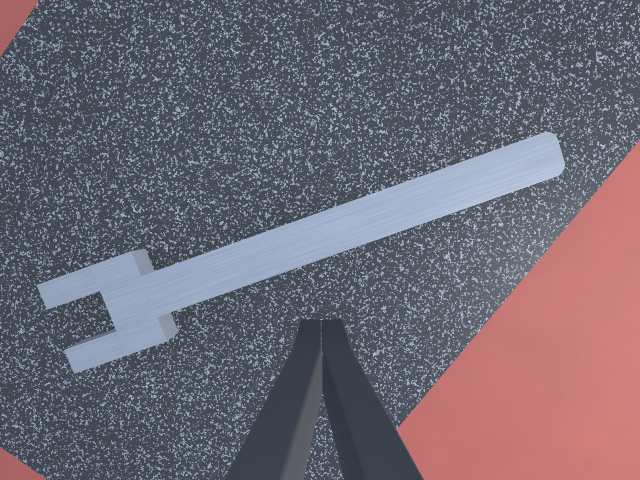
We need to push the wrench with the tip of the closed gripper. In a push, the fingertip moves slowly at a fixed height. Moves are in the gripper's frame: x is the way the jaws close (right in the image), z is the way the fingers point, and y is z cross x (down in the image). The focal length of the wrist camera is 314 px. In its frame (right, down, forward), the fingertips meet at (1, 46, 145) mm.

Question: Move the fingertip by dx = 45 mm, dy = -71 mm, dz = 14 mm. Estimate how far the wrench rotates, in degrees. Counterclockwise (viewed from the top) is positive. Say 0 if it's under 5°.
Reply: 13

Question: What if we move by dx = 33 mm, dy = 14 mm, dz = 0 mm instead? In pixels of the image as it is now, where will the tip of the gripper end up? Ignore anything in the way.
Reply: (391, 366)

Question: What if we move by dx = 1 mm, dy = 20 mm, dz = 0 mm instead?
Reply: (324, 376)
